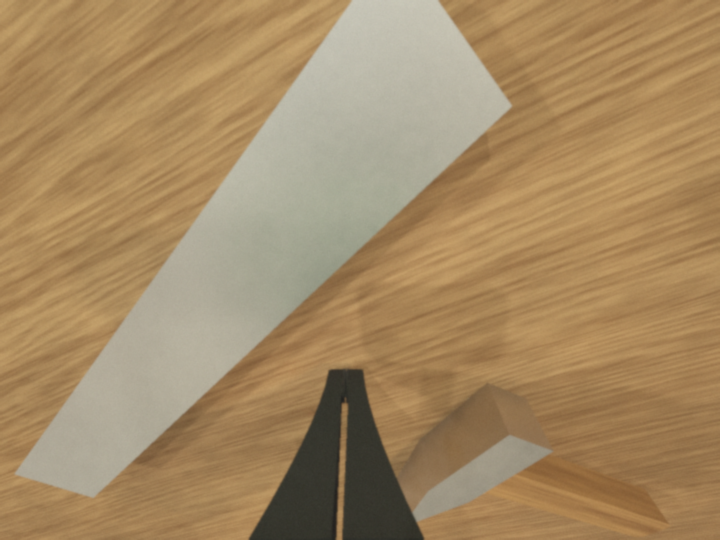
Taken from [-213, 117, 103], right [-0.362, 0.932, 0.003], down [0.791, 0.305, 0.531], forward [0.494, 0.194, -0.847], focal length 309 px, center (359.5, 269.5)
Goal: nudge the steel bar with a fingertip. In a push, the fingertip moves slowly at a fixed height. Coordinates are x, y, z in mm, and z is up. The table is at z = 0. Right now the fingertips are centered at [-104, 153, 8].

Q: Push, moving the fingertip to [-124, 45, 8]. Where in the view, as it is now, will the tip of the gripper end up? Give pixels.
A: [80, 263]

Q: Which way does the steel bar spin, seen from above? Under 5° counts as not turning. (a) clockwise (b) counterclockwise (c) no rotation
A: b
